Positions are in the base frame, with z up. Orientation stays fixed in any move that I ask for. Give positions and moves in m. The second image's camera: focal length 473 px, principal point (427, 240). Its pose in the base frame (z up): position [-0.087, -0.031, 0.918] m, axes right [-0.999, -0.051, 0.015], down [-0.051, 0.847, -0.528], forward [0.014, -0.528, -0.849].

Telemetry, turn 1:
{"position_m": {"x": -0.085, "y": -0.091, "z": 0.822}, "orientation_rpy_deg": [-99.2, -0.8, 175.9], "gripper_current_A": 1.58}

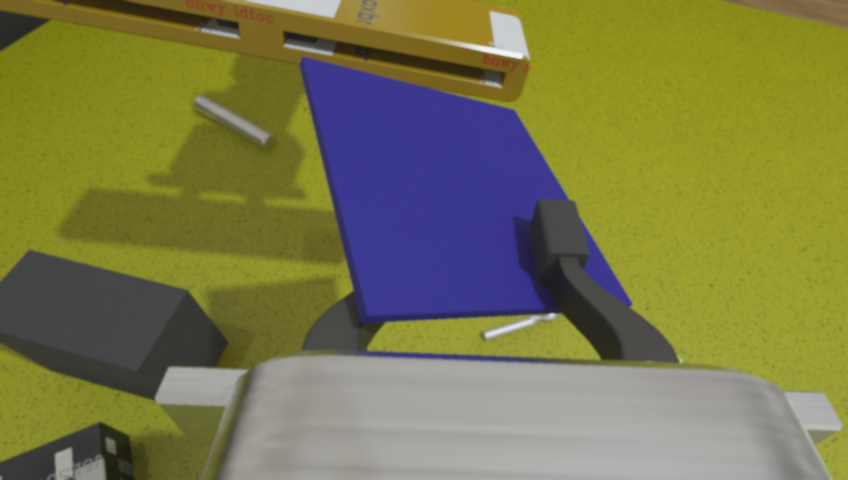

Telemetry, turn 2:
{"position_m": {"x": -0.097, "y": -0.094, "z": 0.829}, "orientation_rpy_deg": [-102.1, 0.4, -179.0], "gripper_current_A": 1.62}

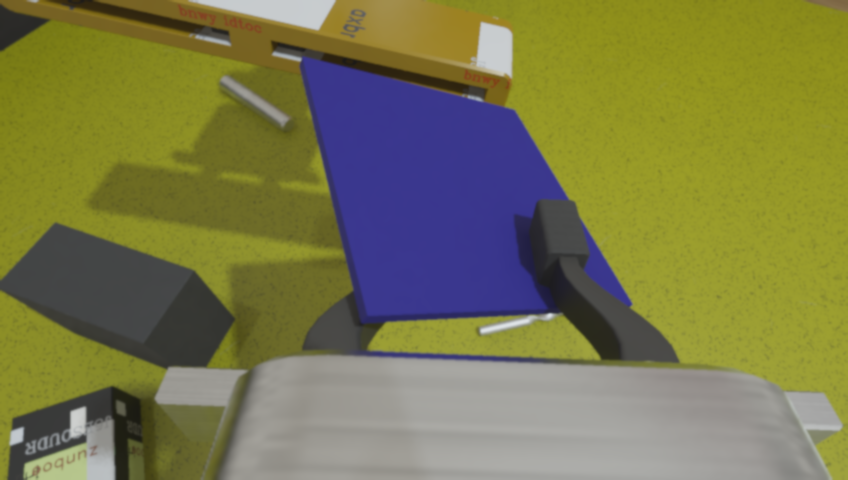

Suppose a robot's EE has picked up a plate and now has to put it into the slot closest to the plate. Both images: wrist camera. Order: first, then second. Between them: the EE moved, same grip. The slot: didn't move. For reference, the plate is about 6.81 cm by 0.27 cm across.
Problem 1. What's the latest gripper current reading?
1.62 A
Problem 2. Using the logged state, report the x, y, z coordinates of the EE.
{"x": -0.097, "y": -0.094, "z": 0.829}
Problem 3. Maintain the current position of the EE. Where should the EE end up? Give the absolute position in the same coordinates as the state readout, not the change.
{"x": -0.097, "y": -0.094, "z": 0.829}
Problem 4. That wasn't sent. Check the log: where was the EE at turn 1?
{"x": -0.085, "y": -0.091, "z": 0.822}
